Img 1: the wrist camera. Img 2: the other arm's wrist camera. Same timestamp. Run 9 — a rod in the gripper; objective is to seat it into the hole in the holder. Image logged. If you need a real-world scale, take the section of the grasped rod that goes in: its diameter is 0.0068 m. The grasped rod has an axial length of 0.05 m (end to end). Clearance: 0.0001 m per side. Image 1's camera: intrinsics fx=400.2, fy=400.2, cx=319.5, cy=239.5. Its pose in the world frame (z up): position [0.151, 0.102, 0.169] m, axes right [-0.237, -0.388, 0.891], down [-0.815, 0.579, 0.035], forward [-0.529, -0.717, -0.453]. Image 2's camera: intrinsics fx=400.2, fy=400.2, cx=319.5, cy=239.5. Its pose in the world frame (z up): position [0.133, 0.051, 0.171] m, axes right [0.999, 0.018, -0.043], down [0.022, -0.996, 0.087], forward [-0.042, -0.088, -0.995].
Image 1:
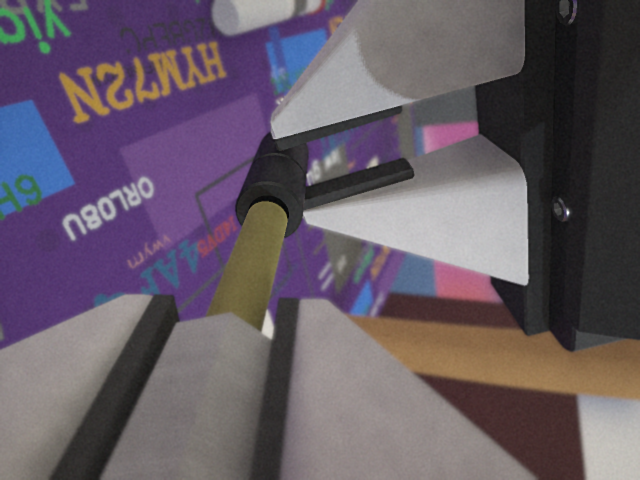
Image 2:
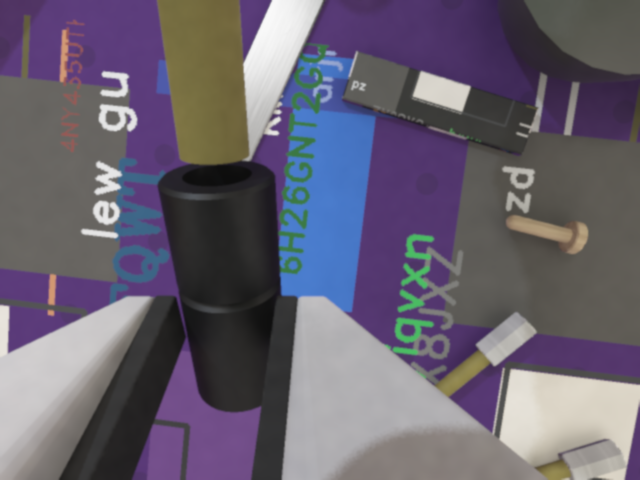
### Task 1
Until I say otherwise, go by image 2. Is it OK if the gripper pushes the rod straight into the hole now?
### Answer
Yes. It's lined up and straight, so push it straight in.

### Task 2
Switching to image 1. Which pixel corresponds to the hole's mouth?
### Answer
[268, 213]

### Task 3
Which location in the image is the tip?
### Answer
[267, 219]

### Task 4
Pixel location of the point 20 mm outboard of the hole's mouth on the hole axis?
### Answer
[249, 288]

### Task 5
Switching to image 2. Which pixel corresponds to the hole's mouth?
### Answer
[217, 174]

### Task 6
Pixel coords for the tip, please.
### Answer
[215, 155]

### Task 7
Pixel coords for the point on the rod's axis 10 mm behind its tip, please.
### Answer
[203, 44]

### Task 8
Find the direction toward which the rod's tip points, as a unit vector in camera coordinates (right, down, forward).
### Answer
[-0.01, 0.90, 0.43]

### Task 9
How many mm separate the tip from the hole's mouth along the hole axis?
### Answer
2.0 mm

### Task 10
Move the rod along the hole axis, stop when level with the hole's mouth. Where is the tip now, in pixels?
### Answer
[217, 174]

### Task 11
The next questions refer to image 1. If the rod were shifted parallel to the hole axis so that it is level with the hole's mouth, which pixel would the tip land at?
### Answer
[268, 213]
